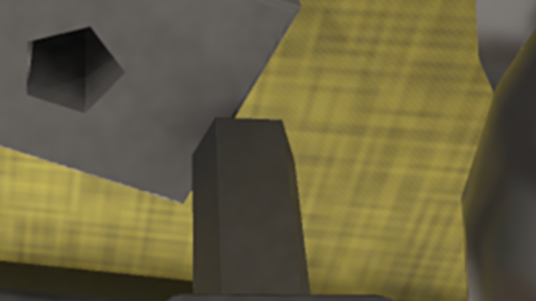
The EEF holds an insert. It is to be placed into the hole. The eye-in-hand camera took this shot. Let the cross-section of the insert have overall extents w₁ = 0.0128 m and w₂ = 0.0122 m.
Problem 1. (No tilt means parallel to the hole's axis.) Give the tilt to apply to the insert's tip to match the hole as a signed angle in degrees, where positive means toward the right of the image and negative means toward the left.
-6°

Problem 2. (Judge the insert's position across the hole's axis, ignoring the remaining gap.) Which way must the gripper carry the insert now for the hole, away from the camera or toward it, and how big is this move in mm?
Toward the camera, 12.8 mm.

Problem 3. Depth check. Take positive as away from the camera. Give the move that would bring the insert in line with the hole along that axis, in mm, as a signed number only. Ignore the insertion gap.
-12.8

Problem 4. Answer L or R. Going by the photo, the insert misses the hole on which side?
R

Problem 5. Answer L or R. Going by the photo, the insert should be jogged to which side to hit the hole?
L

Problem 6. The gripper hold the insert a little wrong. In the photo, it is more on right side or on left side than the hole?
Right side

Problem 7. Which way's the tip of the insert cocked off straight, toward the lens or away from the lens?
Toward

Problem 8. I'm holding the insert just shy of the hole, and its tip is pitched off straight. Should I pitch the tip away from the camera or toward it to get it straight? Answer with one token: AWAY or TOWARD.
AWAY

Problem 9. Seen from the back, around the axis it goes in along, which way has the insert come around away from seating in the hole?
Clockwise

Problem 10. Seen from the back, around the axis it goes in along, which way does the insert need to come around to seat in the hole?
Counterclockwise

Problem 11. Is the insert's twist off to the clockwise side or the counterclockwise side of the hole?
clockwise
